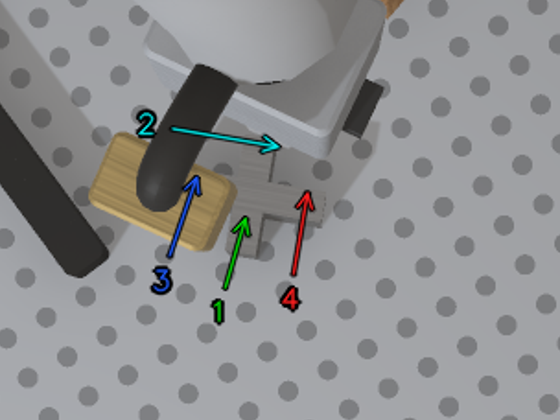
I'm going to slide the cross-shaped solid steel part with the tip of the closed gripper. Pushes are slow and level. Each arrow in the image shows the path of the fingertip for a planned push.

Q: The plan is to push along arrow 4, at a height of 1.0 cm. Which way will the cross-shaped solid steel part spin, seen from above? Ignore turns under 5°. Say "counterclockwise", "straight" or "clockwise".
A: counterclockwise
